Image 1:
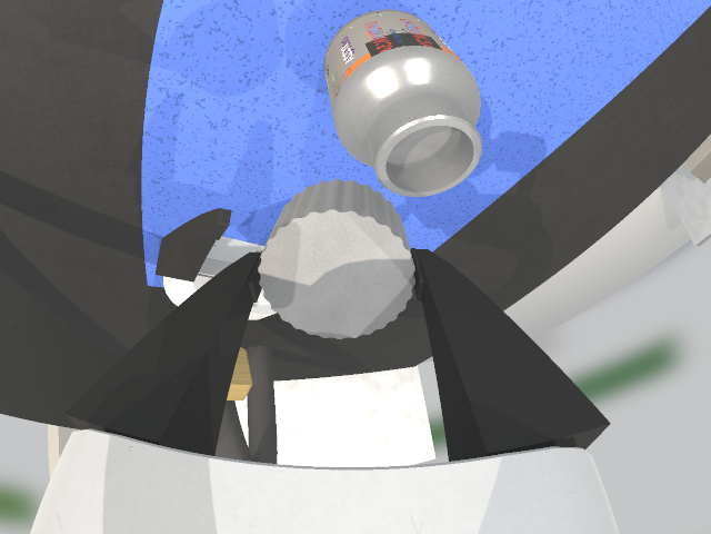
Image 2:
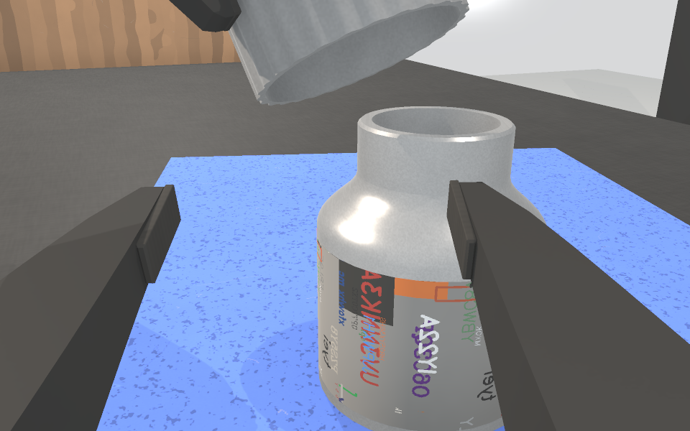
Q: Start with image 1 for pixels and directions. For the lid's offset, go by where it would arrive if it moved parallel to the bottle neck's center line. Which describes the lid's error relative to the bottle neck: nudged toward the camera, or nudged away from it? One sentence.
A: It's nudged away from the camera.

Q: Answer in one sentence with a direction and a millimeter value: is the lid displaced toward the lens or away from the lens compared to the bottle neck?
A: It is displaced 6.9 mm away from the lens.

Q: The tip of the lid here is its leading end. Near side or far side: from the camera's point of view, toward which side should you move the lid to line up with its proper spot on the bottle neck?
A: Near side

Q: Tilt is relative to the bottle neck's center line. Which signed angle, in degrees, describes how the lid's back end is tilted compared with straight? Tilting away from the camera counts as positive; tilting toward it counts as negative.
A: -30°

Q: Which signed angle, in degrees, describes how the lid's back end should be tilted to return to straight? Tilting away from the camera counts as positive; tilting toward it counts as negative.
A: +30°

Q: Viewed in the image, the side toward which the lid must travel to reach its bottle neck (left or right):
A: Right

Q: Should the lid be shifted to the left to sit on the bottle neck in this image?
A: No
